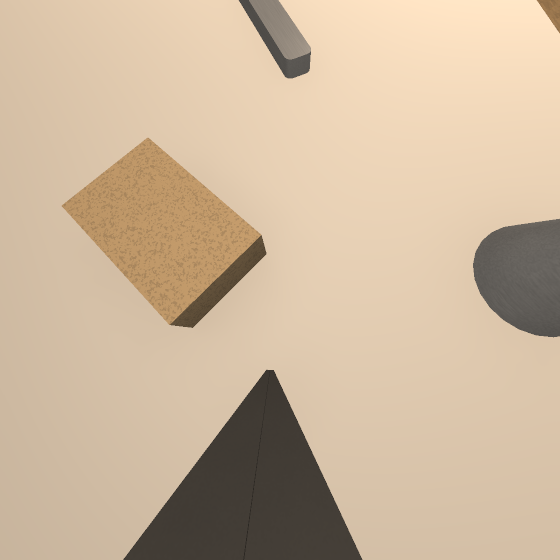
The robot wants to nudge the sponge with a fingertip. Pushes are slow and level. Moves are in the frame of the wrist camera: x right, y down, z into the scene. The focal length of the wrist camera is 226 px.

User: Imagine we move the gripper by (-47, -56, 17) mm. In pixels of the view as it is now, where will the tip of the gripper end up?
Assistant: (190, 263)

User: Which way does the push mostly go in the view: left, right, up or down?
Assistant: up

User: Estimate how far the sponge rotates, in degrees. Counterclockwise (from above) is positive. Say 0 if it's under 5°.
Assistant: 0

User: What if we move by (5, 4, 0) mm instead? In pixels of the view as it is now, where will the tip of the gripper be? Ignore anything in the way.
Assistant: (280, 380)
